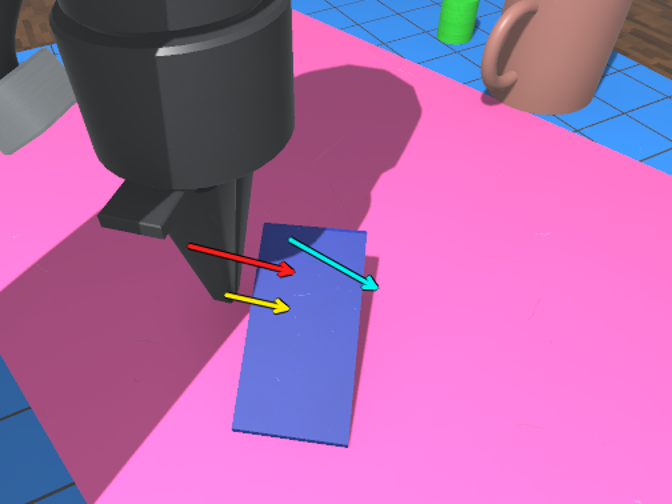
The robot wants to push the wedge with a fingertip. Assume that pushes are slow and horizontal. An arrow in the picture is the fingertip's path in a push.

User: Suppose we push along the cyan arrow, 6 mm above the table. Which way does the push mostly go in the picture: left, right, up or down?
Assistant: right

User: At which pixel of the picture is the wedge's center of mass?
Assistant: [306, 312]

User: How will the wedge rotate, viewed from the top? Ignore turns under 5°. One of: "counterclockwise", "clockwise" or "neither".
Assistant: clockwise
